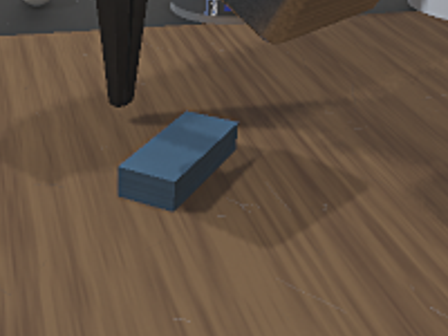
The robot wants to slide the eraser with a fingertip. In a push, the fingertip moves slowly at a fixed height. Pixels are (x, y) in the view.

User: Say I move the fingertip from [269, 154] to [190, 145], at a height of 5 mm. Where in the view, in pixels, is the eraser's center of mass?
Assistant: [180, 157]

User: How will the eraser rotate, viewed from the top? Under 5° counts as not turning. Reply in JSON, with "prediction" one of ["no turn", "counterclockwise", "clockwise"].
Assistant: {"prediction": "counterclockwise"}
